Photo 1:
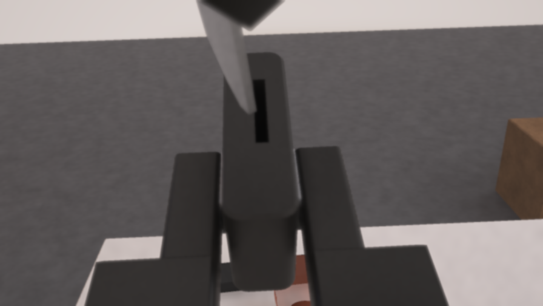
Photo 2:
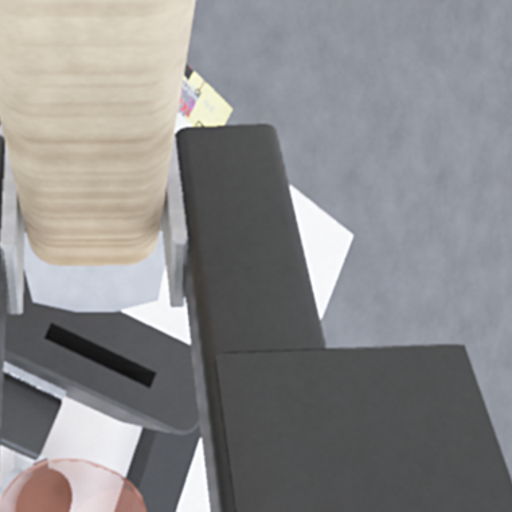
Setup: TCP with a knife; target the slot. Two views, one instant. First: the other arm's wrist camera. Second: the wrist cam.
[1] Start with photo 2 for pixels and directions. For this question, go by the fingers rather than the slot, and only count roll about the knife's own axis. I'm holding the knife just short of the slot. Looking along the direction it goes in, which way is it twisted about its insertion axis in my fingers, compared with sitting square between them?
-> Clockwise
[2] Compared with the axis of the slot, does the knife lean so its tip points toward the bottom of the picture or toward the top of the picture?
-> down
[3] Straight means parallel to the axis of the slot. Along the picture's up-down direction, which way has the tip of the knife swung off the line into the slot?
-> Downward
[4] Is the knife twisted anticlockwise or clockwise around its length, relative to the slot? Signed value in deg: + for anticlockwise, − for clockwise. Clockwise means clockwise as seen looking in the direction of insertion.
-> +23
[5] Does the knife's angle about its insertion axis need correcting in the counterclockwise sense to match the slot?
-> No.
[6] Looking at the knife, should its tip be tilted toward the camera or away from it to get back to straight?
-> toward
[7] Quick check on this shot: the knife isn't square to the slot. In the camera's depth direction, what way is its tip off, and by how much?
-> Away from the camera, 17°
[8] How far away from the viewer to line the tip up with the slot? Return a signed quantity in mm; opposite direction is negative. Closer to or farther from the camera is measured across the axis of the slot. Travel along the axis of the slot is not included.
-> +3.9
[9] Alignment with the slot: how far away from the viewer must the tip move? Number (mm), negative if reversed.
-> +3.9
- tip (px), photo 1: (235, 92)
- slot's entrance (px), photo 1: (260, 109)
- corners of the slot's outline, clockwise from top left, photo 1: (252, 79), (264, 79), (269, 142), (255, 143)
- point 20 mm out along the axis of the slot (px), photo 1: (257, 29)
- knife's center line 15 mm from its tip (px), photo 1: (224, 48)
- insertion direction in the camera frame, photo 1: [0.01, 0.66, 0.75]
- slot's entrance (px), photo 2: (101, 355)
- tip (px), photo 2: (96, 309)
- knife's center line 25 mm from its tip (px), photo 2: (94, 265)
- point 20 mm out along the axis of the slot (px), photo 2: (142, 357)
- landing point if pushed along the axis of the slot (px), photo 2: (76, 311)
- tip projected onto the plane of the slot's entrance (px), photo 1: (238, 132)
